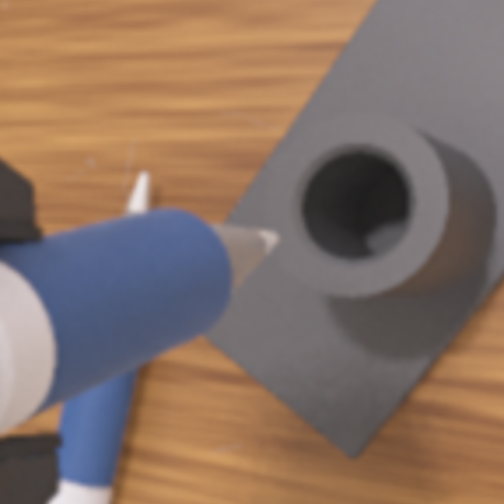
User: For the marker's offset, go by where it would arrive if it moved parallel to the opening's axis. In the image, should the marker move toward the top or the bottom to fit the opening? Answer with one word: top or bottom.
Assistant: top

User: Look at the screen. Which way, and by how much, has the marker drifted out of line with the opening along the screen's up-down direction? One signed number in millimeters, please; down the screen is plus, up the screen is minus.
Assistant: +8.3 mm

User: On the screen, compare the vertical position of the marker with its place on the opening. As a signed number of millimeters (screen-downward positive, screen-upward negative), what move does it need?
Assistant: -8.3 mm

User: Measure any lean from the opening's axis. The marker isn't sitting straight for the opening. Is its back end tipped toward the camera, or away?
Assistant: Toward

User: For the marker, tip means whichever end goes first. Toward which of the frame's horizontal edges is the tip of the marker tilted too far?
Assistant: Toward the top edge

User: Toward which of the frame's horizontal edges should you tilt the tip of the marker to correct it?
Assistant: Toward the bottom edge

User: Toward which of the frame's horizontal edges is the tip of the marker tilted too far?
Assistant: Toward the top edge

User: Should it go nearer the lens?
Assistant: No

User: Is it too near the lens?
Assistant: Yes

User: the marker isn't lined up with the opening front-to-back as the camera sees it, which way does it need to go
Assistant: back, away from the camera
